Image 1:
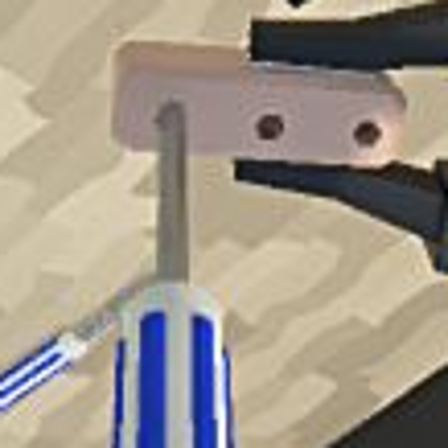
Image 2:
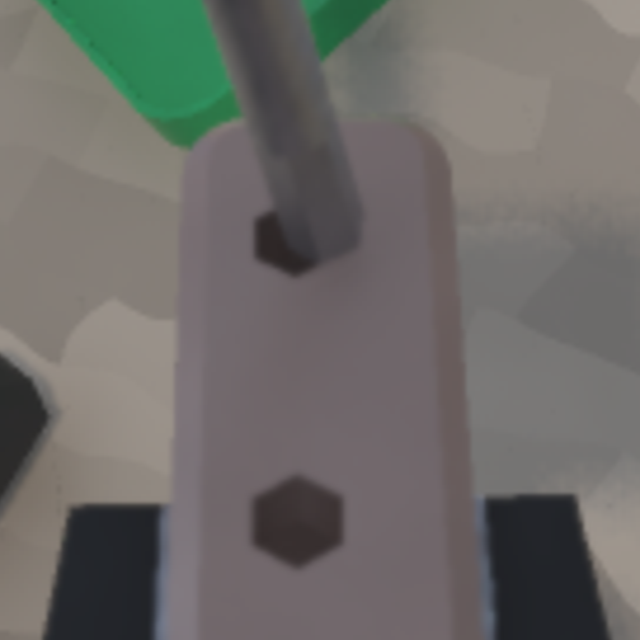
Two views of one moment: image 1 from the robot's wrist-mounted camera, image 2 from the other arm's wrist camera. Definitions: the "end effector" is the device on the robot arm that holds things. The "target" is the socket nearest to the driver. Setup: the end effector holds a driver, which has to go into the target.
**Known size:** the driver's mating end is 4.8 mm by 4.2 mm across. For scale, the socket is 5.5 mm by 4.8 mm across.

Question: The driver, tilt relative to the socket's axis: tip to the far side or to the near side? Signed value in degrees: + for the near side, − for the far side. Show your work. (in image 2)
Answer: If it were straight, the driver would be seen about 34° from end-on
It's seen about 39° from end-on
Its back end leans 39 - 34 = 5° to the far side, so its tip points to the near side
Answer: 5
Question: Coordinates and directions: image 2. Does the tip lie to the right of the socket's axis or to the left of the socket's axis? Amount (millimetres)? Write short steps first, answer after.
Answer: Tip at [327, 234], socket at [294, 237]
Gap along the axis ≈ 0.5 mm
Pushed straight in, it lands at [328, 239]
Its miss has a component of 33.0 px right
Scale that way ≈ 17.2 px/mm
Offset = 33.0 / 17.2 = 1.9 mm
Answer: Right, 1.9 mm
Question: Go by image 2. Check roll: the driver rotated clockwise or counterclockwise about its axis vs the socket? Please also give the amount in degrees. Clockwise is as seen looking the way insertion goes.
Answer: Clockwise, 8 degrees
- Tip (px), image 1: [172, 111]
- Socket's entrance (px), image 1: [170, 120]
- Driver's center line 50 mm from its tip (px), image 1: [172, 283]
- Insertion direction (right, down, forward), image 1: [-0.09, -0.36, 0.93]
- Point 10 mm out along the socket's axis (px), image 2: [290, 134]
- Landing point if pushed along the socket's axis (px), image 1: [172, 110]
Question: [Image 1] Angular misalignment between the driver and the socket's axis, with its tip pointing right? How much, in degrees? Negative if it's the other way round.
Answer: 7
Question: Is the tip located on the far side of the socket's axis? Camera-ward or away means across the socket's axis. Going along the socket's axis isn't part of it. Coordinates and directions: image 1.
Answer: No
